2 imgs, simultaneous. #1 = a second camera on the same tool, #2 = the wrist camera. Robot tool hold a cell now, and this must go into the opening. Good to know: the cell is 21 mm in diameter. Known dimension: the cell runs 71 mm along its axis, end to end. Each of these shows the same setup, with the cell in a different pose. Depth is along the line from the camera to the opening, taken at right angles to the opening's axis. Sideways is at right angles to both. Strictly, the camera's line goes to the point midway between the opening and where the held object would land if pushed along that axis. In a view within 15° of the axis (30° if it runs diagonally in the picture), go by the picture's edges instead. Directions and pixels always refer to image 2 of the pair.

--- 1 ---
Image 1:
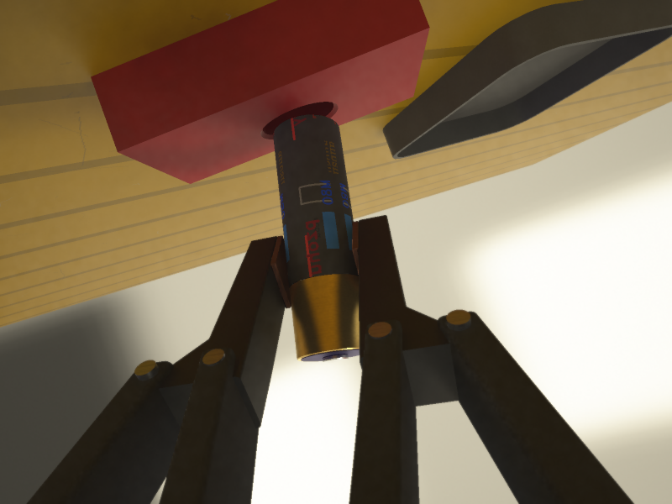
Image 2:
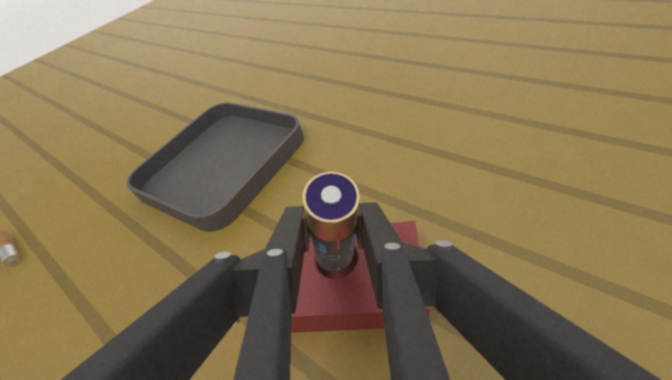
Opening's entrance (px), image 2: [336, 258]

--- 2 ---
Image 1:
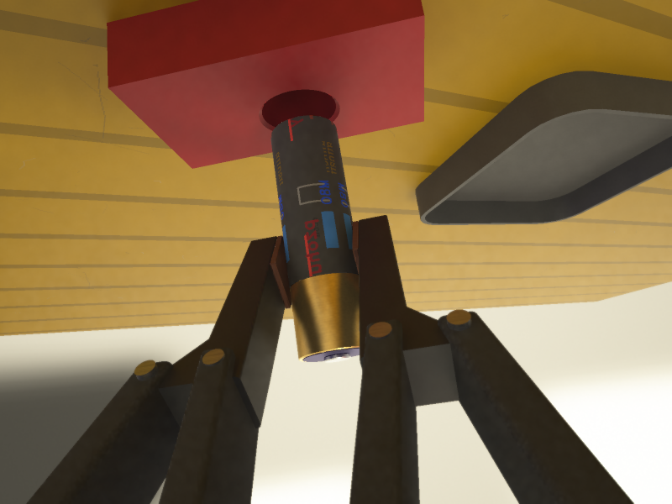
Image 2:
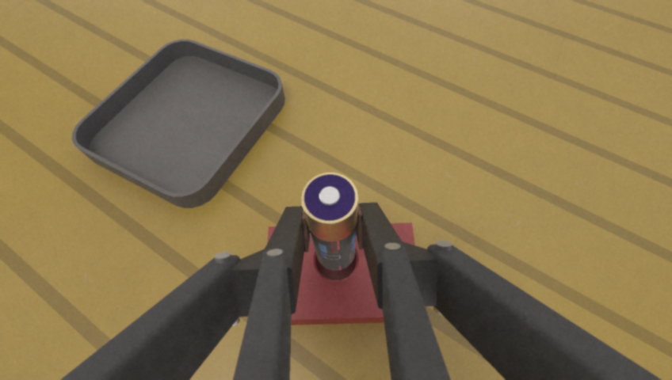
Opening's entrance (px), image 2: [336, 259]

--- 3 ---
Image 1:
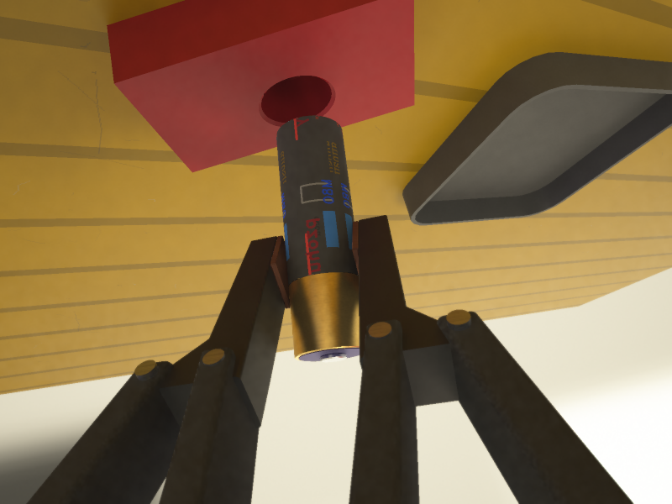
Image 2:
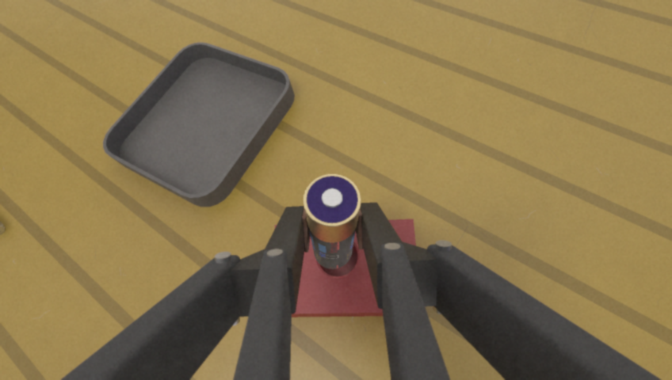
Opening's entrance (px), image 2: [337, 255]

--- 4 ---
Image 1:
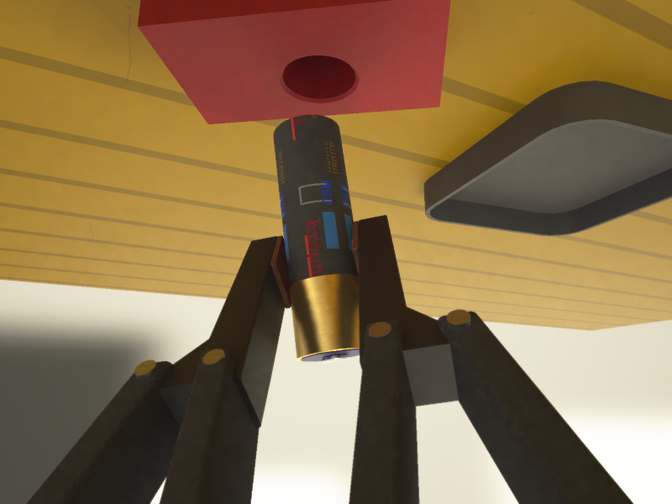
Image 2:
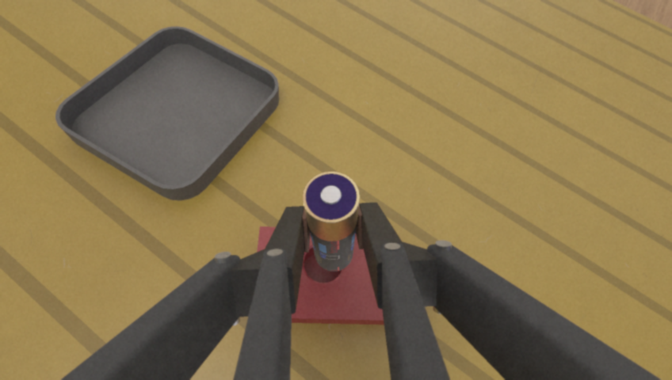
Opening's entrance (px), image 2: [323, 262]
